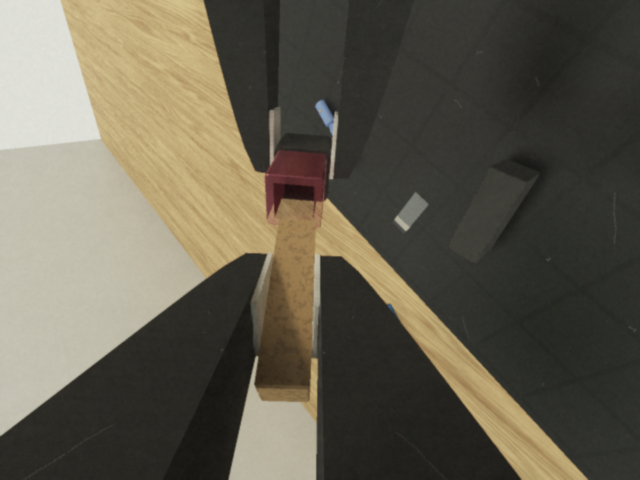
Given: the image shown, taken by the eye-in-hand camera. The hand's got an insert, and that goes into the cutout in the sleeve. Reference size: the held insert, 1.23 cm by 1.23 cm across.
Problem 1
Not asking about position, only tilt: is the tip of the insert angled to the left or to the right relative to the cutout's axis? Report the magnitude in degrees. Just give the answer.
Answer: 6° left
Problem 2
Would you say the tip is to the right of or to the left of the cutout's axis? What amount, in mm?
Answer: 3.9 mm right
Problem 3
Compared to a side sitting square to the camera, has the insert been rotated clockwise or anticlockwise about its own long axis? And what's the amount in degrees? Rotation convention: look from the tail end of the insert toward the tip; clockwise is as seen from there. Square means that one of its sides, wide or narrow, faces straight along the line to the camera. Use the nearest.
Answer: 4° anticlockwise
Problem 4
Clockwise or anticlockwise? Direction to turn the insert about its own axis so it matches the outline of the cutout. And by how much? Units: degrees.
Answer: 1° clockwise
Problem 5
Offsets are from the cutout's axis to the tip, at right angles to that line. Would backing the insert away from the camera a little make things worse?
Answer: Yes
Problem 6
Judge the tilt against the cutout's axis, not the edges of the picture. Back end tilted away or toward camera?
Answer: away
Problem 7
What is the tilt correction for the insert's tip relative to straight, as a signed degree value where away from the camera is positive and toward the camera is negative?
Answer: +12°
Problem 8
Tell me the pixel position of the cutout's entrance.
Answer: (293, 203)
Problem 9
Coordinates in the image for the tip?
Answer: (298, 231)
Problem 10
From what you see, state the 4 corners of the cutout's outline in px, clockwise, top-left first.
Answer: (273, 182), (314, 186), (312, 221), (274, 218)
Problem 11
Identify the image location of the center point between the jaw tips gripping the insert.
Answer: (294, 276)
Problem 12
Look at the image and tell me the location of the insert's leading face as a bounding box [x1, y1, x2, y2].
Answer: [281, 219, 314, 242]
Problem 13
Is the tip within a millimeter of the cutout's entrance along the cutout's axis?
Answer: No
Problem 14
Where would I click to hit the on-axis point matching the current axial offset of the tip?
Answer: (291, 211)
